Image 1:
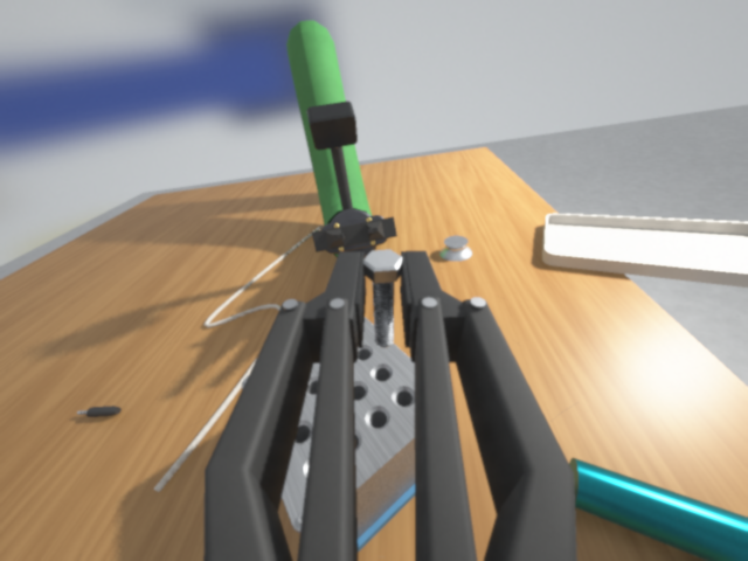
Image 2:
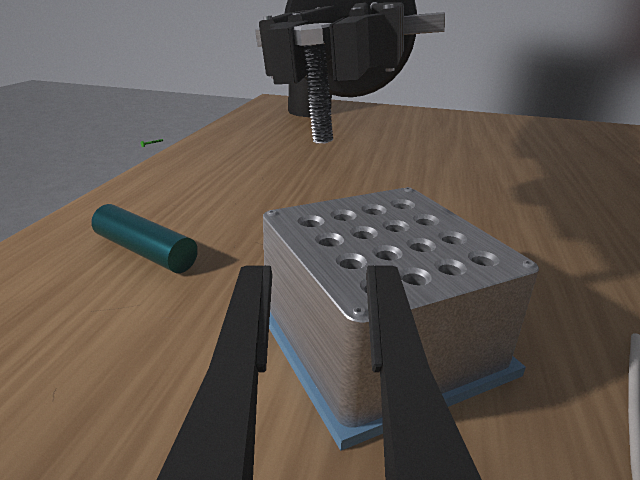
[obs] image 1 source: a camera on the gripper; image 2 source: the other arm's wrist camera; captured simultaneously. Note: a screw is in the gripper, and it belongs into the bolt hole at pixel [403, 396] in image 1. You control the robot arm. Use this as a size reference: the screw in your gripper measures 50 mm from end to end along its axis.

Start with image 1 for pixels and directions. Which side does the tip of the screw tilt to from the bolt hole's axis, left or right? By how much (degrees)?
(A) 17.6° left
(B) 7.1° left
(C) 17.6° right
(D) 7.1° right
B
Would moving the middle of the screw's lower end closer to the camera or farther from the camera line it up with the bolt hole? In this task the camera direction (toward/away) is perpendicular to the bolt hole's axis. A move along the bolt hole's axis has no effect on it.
Closer
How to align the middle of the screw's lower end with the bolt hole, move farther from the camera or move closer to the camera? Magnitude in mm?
5.4 mm closer
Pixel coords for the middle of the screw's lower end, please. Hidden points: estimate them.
(384, 341)
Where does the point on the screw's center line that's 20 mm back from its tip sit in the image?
(383, 312)
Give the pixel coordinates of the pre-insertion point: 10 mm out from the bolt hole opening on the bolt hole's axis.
(402, 387)
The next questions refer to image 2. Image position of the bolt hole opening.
(310, 220)
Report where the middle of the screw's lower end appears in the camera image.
(323, 140)
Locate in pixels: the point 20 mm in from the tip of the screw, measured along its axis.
(319, 97)
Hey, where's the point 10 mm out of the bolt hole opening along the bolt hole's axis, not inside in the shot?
(311, 203)
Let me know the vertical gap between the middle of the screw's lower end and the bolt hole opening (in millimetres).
45.4
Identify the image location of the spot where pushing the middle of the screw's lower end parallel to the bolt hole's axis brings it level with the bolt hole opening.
(320, 226)
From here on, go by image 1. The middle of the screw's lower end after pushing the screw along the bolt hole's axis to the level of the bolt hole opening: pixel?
(393, 390)
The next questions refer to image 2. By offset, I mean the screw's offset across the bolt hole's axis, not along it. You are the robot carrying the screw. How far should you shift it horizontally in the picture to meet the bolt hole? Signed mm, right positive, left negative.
-4.9 mm
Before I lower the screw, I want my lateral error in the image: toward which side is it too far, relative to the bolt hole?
The right.
